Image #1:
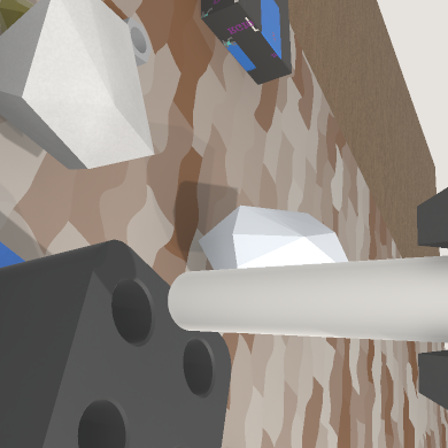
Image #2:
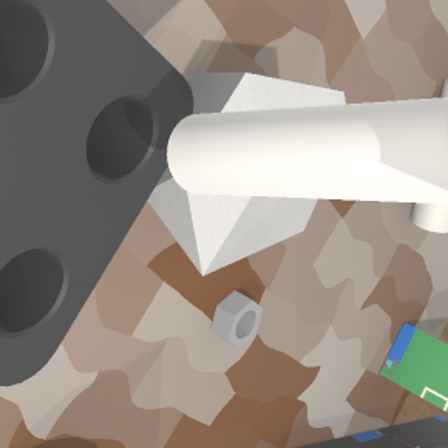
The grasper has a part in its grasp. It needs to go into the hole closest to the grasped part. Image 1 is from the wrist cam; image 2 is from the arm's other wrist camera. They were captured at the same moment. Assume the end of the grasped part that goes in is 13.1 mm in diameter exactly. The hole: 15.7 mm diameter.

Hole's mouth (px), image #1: (134, 311)
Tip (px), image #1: (188, 301)
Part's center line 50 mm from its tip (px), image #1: (381, 299)
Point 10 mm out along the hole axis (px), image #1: (169, 304)
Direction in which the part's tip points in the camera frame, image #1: [-0.68, 0.01, 0.73]
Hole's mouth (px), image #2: (123, 139)
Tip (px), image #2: (195, 153)
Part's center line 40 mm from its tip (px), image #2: (388, 151)
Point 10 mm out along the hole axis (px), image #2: (162, 157)
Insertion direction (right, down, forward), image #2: [-0.75, -0.32, 0.58]
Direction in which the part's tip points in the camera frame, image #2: [-0.68, 0.01, 0.73]
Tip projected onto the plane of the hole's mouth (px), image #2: (125, 122)
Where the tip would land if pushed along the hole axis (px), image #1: (126, 312)

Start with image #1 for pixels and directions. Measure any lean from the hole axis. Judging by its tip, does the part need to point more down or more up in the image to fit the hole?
down

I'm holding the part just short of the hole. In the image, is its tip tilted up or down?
Up

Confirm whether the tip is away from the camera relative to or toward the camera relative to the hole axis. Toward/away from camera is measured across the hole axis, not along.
Toward

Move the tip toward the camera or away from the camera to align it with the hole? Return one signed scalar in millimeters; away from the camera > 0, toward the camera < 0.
3.2

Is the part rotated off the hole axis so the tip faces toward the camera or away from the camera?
Away

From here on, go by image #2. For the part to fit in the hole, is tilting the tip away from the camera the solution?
No

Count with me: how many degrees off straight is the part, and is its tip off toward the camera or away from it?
15 degrees, away from the camera.
